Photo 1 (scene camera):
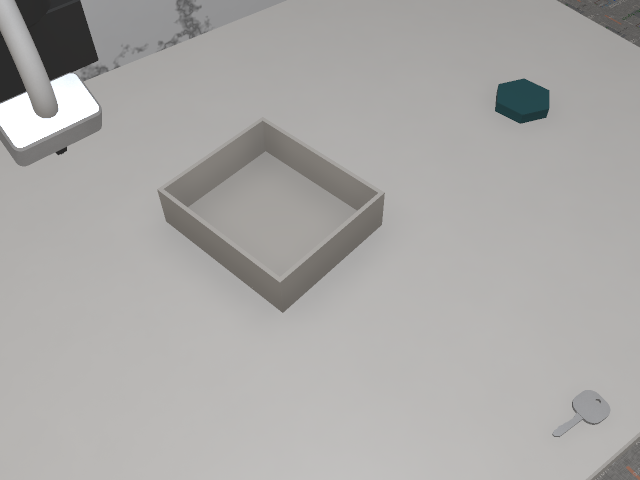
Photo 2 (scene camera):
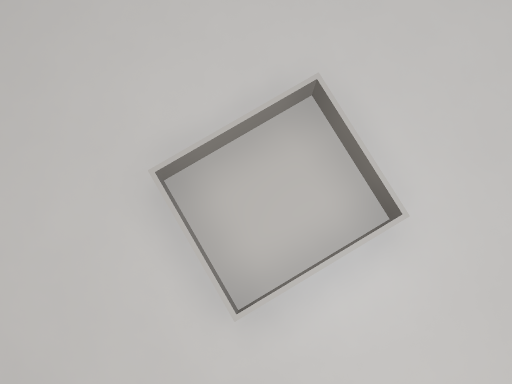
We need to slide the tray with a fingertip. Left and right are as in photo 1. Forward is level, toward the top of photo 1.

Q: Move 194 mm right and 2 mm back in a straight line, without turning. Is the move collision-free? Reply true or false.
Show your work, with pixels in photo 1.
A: Path of the gripper's tip: (57, 148) to (318, 147)
Height above the table: 135 mm to 135 mm
Nothing is in the way.
Answer: true
